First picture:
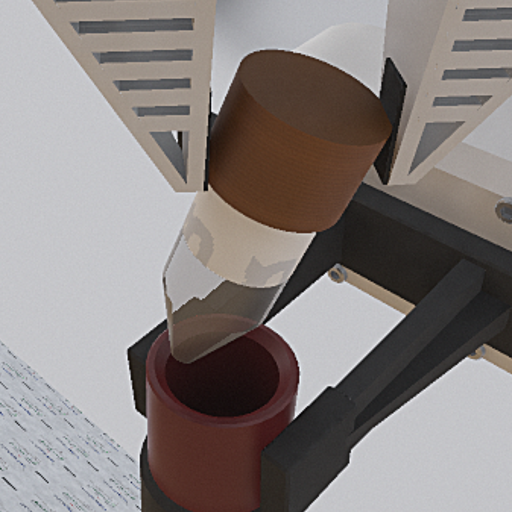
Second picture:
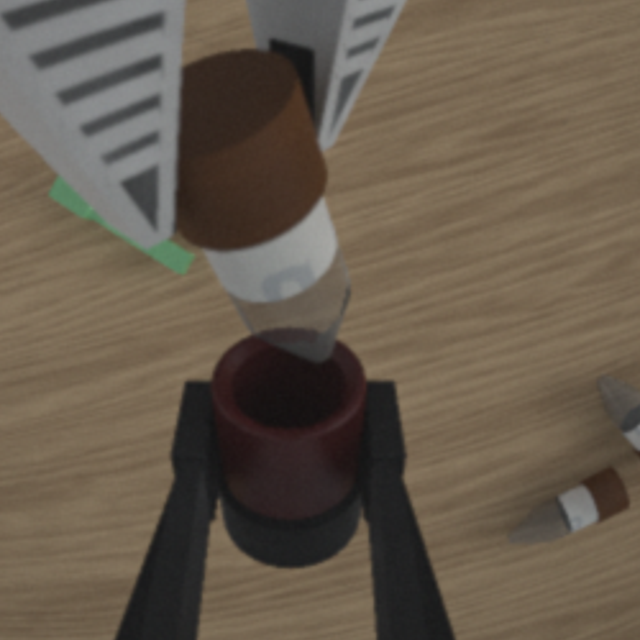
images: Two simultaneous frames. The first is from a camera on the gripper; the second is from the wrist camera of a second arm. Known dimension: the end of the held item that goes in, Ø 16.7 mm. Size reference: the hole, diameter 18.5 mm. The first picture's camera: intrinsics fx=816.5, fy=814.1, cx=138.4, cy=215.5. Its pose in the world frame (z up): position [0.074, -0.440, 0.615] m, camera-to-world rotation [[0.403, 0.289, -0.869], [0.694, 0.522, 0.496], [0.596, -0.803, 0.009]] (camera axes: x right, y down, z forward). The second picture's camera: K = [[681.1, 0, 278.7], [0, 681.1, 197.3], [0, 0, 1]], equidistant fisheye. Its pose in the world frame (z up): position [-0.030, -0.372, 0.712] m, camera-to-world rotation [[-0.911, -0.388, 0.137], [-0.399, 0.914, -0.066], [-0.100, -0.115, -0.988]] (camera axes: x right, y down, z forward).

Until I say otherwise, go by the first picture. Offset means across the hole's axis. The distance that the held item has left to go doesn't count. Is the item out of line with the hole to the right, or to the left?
left
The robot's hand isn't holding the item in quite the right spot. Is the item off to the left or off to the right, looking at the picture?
It's off to the left.
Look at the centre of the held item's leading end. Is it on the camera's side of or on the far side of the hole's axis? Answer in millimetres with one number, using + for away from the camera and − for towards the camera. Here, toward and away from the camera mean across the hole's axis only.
0.3
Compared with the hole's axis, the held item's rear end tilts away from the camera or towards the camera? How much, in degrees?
1.8° towards
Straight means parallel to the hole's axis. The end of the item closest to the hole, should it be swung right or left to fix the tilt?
It should be swung right.
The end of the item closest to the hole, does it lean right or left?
It leans left.
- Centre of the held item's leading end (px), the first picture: (183, 352)
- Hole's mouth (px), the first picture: (222, 364)
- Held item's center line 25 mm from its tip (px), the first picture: (240, 241)
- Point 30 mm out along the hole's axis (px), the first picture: (230, 215)
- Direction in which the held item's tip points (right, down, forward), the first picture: [-0.29, 0.73, 0.62]
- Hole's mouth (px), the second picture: (288, 377)
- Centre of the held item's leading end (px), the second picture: (319, 351)
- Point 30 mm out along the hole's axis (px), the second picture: (284, 220)
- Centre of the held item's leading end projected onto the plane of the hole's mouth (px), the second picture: (319, 359)
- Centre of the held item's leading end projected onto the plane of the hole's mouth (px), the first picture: (183, 361)
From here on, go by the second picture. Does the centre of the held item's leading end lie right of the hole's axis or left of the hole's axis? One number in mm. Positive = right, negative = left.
4.9
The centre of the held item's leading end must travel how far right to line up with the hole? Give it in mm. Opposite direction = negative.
-4.9
